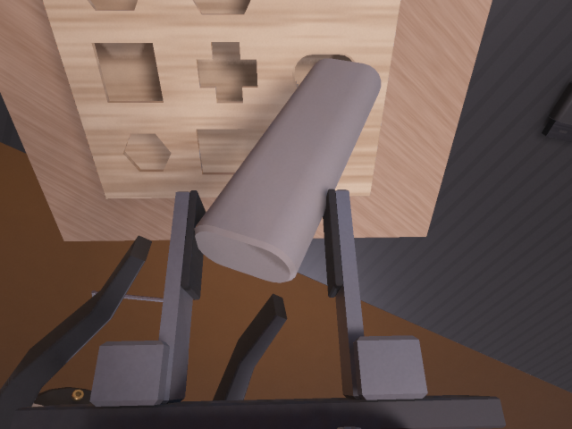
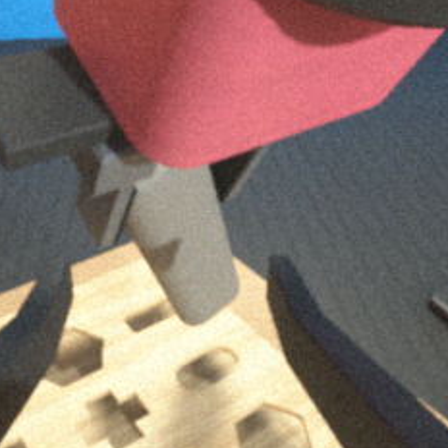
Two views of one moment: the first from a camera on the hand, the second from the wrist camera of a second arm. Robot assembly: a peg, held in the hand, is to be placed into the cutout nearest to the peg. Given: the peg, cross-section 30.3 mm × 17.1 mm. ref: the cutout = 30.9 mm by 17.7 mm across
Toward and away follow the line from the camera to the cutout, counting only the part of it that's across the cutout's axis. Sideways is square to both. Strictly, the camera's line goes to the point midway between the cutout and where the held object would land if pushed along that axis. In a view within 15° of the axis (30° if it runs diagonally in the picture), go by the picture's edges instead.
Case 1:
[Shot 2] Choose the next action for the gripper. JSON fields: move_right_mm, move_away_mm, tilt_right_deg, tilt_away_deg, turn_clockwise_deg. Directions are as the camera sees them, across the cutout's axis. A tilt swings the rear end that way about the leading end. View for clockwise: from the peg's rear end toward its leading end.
{"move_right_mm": 0.5, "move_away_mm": -7.9, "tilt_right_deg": 10, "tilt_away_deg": 26, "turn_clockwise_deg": 0}
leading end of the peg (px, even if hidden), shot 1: [345, 79]
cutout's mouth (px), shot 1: [324, 73]
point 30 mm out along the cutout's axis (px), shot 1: [332, 91]
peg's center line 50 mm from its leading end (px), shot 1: [303, 150]
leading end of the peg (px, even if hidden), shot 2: [208, 298]
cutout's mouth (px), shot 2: [207, 367]
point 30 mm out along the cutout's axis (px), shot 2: [208, 318]
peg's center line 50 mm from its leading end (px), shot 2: [184, 241]
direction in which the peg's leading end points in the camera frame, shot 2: [0.22, 0.43, 0.87]
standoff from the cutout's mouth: 34 mm
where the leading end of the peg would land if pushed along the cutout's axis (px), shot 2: [206, 353]
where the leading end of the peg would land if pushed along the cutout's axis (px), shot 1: [334, 60]
